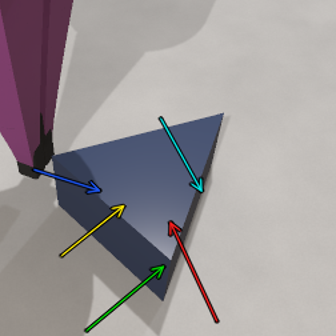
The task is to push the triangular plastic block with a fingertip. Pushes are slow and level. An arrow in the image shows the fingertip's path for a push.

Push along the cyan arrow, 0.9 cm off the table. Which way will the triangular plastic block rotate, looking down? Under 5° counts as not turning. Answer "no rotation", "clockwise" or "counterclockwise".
clockwise
